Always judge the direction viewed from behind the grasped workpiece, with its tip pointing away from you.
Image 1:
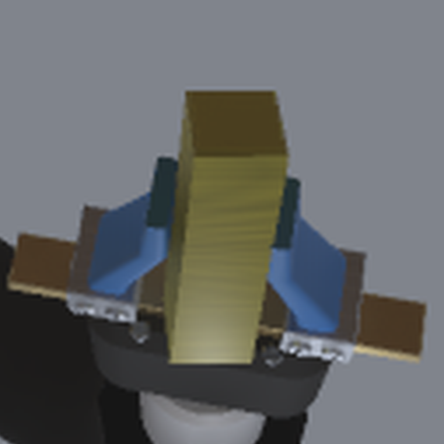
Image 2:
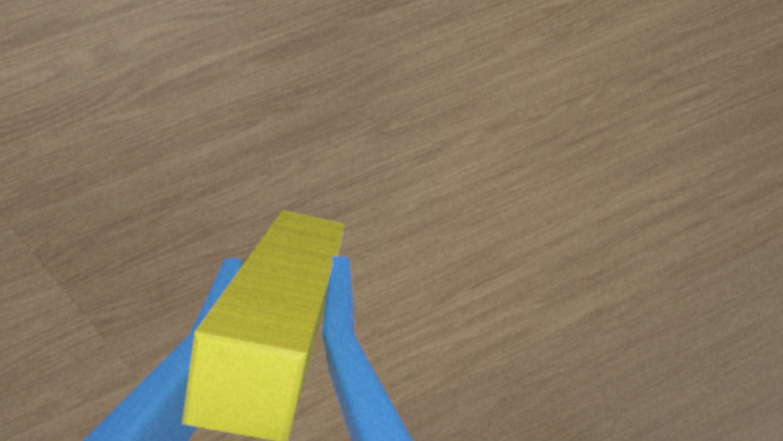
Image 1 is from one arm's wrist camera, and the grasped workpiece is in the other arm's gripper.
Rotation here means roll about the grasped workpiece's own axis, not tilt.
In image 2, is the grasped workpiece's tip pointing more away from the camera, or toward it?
away
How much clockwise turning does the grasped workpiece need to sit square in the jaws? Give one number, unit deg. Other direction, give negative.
-14
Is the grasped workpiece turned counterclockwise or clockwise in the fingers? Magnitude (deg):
14° clockwise
